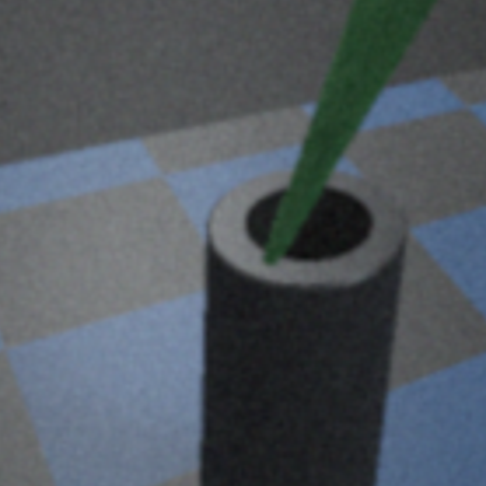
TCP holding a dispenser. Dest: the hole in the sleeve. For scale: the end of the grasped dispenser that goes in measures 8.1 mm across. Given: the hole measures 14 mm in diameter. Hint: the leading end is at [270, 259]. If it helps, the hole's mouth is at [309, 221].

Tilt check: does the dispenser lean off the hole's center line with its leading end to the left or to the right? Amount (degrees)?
15 degrees left
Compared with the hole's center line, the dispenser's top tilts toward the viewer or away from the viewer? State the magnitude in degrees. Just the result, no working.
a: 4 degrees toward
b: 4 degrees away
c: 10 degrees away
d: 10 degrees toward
d
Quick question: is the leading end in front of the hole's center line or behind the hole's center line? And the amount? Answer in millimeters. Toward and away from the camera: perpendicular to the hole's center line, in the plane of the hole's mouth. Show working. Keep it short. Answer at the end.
Leading end at [270, 259], hole at [309, 221]
Gap along the axis ≈ 3.7 mm
Pushed straight in, it lands at [268, 288]
Its miss has a component of 67.4 px toward the viewer
Scale that way ≈ 6.05 px/mm
Offset = 67.4 / 6.05 = 11.1 mm
So: 11.1 mm in front
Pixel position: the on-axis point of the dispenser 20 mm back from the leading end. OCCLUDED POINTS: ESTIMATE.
[337, 118]
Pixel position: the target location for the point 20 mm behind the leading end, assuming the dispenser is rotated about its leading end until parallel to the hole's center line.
[280, 86]
